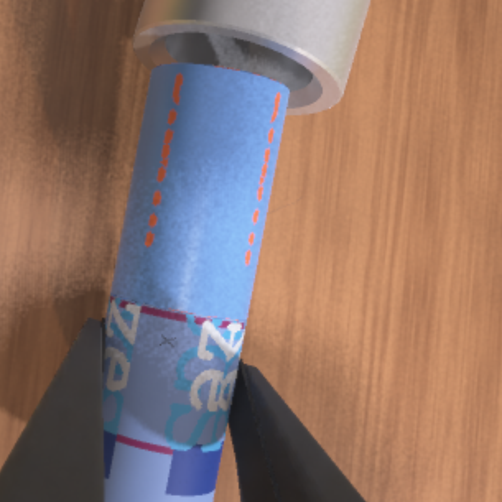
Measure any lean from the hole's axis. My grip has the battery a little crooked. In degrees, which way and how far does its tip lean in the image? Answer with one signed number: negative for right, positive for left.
6.5°
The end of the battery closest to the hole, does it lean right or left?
It leans left.
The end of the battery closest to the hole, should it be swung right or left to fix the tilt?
It should be swung right.
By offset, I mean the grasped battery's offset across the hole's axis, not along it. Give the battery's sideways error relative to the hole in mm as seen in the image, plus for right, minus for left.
-1.7 mm
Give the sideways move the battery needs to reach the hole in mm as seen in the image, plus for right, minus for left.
+1.7 mm
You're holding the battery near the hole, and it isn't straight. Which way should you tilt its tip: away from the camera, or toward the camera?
away
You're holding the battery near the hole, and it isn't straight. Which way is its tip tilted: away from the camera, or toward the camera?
toward
